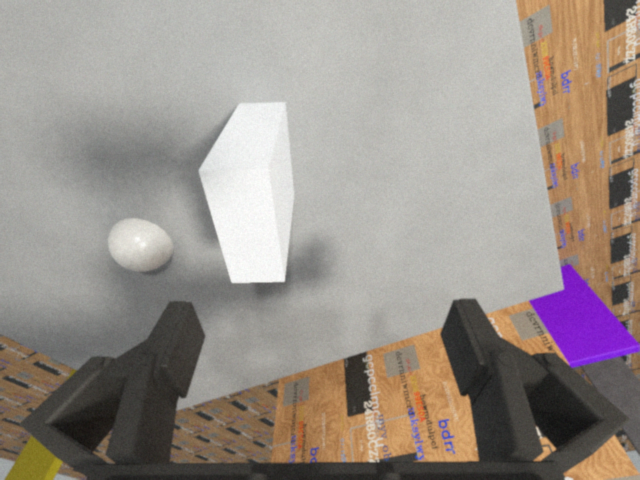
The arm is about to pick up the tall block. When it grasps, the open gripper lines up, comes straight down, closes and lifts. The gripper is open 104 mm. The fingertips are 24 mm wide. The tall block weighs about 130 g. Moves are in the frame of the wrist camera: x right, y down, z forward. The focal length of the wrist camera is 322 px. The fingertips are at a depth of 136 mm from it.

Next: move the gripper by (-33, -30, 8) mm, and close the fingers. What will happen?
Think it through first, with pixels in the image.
Open fingertips: (133, 249) and (365, 246)
Their height above the table: 89 mm
Way in: clear.
Between the pads: nothing. They close 6 mm short of it.
Answer: The fingers miss it, and close on air.

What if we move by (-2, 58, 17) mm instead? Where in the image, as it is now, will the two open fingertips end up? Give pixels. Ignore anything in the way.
(209, 433) and (428, 431)

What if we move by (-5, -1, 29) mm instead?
(209, 302) and (413, 301)

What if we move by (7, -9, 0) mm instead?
(215, 297) and (461, 295)

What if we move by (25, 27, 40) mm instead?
(273, 351) and (463, 349)
